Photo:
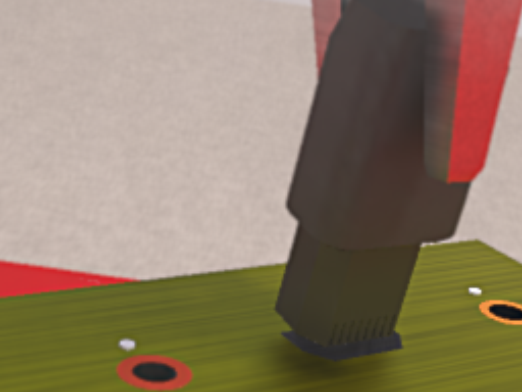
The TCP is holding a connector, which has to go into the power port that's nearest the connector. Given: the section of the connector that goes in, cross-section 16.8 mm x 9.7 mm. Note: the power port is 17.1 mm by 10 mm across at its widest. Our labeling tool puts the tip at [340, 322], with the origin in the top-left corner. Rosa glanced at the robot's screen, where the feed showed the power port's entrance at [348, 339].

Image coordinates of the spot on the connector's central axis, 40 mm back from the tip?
[416, 67]
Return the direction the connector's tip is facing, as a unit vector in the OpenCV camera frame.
[-0.24, 0.88, 0.42]
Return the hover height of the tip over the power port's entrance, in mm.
2 mm
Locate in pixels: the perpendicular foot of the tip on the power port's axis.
[350, 328]
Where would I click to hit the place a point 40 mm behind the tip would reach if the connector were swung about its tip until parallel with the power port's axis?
[384, 48]
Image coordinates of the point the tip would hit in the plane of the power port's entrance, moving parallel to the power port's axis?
[338, 333]
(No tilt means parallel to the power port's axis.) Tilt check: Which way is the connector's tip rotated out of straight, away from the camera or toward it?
The tip is rotated 7.9° away from the camera.
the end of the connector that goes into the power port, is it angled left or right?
left
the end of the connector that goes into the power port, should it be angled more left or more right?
right
